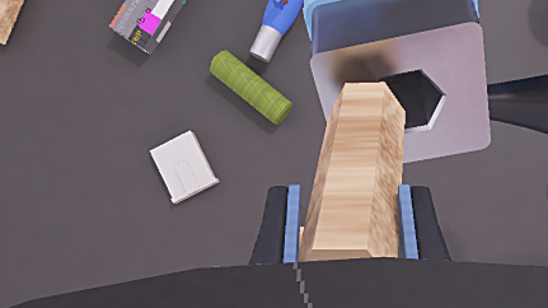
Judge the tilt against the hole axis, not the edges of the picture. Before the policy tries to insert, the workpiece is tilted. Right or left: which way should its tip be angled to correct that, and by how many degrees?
Left, 5.7 degrees

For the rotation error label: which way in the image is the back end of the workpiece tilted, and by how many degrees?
Left, 5.7°

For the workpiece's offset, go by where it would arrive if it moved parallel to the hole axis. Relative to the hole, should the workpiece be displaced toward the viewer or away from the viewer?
Away from the viewer

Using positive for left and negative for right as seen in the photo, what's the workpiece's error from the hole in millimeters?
+6 mm

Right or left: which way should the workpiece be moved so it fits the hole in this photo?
right

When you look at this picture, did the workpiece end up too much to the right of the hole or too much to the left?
left

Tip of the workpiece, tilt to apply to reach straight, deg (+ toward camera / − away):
6.4°

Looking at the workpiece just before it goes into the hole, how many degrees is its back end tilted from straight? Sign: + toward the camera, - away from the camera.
+6.4°

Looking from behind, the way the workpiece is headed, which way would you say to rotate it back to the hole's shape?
Counterclockwise.

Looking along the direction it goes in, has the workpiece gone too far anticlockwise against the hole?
No

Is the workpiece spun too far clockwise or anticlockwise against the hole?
clockwise
